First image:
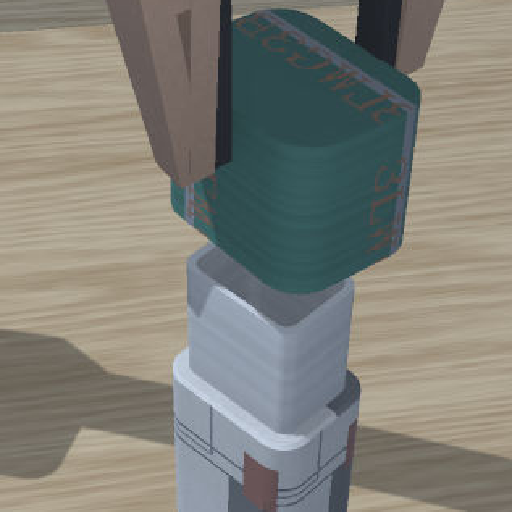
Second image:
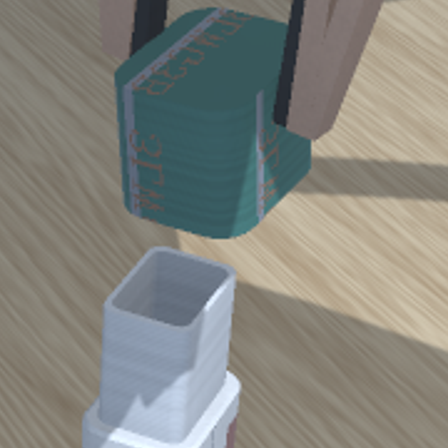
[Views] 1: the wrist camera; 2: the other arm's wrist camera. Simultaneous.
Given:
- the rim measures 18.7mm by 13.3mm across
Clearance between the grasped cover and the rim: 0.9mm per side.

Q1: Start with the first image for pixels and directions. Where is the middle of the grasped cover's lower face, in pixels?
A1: (285,219)
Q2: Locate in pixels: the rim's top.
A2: (270,273)
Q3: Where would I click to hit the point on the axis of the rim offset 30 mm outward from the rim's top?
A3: (278,78)
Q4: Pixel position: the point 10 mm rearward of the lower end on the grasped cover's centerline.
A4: (290,146)
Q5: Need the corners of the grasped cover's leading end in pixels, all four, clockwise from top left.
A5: (153,197), (280,142), (420,242), (292,308)
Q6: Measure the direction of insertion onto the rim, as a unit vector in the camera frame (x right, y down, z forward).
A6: [-0.07, 0.63, 0.77]
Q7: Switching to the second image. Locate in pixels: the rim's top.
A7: (171,287)
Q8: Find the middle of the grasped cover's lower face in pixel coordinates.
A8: (218,184)
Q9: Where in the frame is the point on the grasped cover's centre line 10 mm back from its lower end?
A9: (216,119)
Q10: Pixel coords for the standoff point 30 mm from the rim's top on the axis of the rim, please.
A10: (185,94)
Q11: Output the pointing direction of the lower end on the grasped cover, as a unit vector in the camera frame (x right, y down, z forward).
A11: [0.02, 0.77, 0.64]
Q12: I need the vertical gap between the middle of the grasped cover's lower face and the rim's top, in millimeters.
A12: 15.0
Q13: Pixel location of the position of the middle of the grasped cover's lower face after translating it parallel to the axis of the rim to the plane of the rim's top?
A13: (210,276)
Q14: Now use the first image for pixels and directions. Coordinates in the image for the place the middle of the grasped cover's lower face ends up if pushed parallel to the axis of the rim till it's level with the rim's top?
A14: (281,310)
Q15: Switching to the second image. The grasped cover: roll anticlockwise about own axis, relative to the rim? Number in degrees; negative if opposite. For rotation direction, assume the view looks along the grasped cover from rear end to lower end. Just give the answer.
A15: -7
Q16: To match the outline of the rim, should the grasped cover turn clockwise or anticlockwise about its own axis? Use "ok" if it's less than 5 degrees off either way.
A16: Anticlockwise
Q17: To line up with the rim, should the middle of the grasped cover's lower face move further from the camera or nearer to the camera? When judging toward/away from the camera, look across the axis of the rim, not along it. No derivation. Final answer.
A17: Nearer
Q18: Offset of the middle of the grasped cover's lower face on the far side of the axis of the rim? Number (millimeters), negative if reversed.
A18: 3.7
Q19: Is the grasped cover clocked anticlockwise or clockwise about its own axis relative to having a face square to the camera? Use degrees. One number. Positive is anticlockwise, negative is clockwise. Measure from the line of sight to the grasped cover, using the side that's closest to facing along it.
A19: -31
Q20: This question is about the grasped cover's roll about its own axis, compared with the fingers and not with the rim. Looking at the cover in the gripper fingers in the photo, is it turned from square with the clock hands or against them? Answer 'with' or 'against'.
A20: against
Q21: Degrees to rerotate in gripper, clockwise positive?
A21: +3°
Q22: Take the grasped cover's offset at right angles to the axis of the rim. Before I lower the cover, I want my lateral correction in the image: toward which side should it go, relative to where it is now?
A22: The left.
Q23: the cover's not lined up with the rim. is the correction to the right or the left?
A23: to the left
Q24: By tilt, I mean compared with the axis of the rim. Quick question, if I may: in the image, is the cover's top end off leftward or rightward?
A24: It is off 6° leftward.
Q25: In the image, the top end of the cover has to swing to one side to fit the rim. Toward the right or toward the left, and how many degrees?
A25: Toward the right, 6°
